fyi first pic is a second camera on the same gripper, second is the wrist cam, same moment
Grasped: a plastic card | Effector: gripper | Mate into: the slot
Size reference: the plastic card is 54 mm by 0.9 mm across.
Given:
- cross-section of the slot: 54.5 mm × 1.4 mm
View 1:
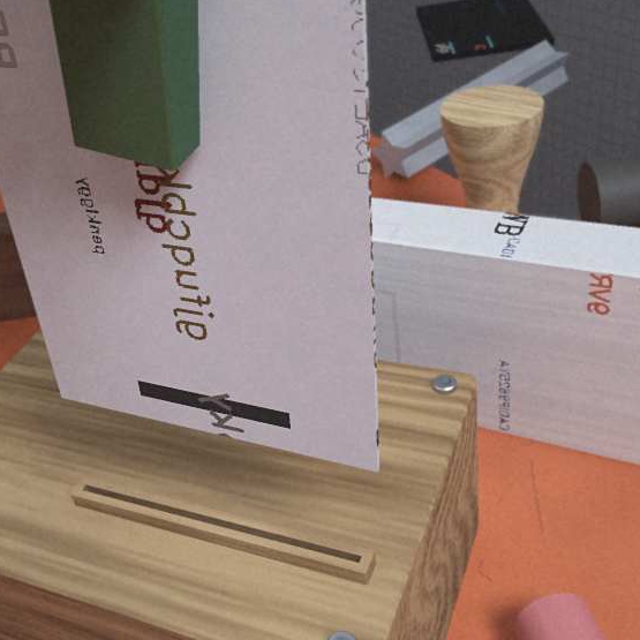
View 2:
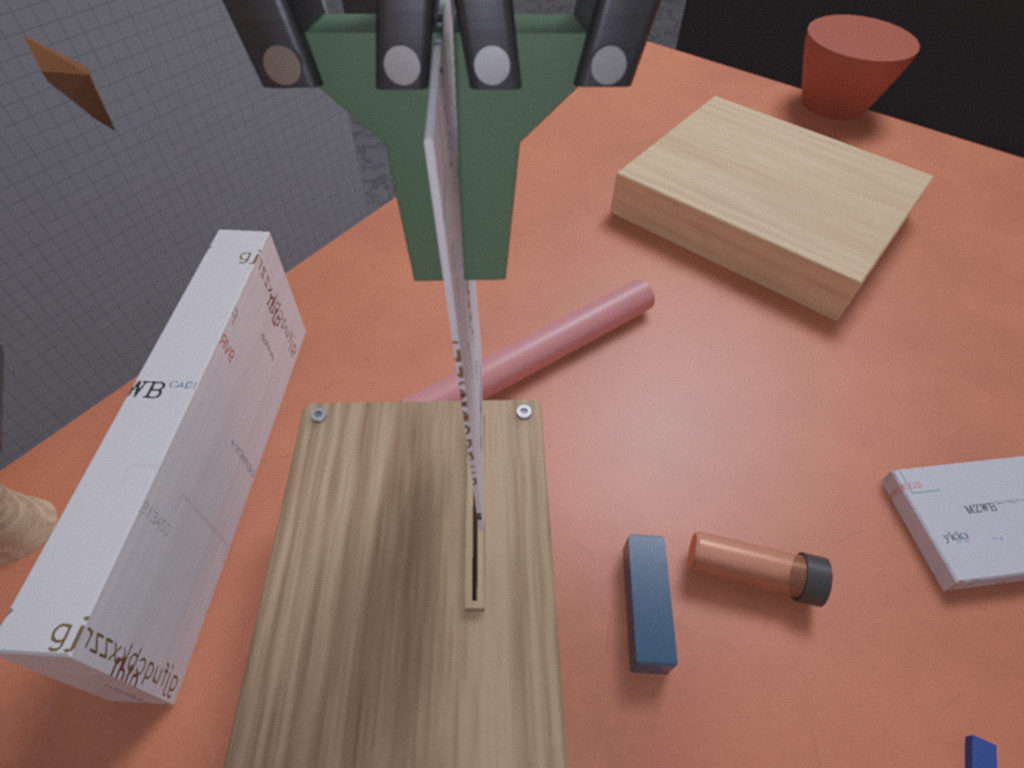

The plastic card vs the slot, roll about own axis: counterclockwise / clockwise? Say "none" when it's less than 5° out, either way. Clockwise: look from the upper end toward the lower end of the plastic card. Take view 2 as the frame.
none
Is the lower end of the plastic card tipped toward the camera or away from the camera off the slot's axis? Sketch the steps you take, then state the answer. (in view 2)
If it were straight, the plastic card would be seen about 34° from end-on
It's seen about 36° from end-on
Its upper end leans 36 - 34 = 2° away from the camera, so its lower end points toward the camera
Final answer: toward
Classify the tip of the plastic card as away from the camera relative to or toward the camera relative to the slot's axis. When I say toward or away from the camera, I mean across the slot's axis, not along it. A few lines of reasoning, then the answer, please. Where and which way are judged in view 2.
View 2: lower end at (480, 427), slot at (475, 497)
View 1: lower end at (208, 430), slot at (211, 520)
Let g be the gap along the axis, d the offset away from view 2's camera, and s the offset to the right in view 2
s ≈ 2.1 mm
In view 2 it looks 16.4 mm out along the axis: 0.46 g + 0.89 d - 0.01 s = 16.4
In view 1 it looks 13.0 mm out along the axis: 0.67 g - 0.44 d - 0.6 s = 13.0
Solving: g = 24.9 mm, d = 5.6 mm
Final answer: away
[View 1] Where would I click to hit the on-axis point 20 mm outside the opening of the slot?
(188, 438)
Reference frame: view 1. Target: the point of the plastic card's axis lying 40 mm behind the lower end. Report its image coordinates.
(166, 199)
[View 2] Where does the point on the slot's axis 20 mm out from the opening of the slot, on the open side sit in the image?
(473, 458)
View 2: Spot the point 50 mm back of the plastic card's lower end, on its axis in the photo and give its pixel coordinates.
(462, 258)
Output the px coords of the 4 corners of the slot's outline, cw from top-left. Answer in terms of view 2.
(473, 416), (478, 415), (477, 596), (471, 597)
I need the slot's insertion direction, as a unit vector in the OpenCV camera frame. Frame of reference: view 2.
[-0.02, 0.61, 0.79]
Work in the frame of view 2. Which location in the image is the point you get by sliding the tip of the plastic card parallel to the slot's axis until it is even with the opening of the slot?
(482, 478)
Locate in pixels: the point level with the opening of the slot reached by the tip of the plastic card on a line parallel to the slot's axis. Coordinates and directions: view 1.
(235, 536)
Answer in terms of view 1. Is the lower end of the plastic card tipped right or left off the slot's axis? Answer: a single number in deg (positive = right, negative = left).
-3
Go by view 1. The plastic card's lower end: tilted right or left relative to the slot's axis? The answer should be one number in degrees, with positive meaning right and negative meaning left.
-3
